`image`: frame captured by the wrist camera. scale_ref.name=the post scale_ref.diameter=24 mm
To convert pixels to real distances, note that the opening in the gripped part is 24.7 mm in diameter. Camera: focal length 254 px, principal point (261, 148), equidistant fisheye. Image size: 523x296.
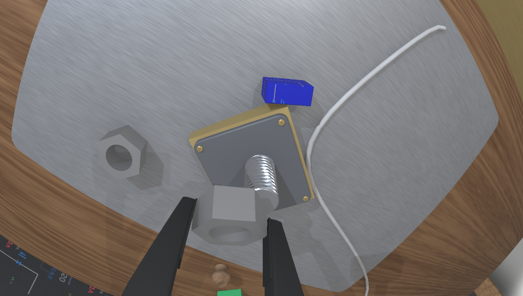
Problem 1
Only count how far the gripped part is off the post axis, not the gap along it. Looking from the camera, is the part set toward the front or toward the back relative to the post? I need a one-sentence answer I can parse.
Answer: It is set toward the front.
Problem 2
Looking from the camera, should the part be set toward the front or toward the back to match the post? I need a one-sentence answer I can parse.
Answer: It should be set toward the back.
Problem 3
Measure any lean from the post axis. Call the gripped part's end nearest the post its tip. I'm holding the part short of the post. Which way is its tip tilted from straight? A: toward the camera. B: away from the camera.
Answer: A
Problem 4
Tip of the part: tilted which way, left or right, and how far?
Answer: 2° to the left
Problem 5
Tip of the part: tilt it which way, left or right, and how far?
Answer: 2° to the right
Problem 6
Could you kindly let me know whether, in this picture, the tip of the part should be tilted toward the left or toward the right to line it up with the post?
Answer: The tip should be tilted toward the right.
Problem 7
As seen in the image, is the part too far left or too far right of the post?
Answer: Too far left
